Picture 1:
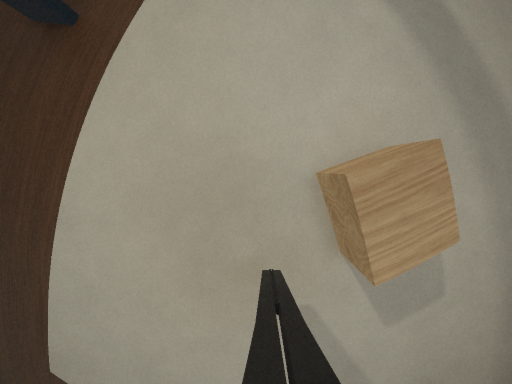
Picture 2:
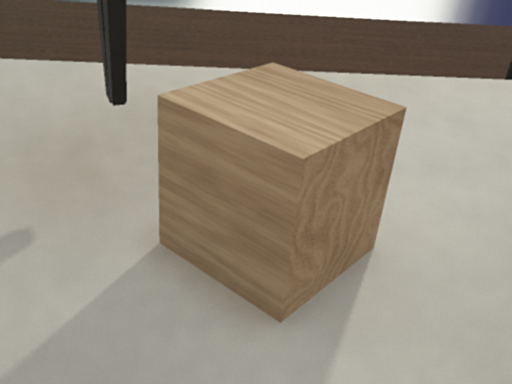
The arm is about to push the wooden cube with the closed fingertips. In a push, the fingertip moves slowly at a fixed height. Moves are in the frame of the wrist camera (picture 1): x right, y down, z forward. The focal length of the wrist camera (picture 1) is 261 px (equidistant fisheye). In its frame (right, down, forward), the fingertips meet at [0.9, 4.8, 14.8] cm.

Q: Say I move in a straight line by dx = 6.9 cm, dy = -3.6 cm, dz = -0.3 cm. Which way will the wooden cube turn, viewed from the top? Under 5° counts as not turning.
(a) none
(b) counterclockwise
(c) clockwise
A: a

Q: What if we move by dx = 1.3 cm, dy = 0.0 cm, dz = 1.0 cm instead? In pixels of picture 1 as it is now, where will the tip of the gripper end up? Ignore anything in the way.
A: [291, 268]

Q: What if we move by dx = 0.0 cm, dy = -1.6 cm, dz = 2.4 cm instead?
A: [269, 239]
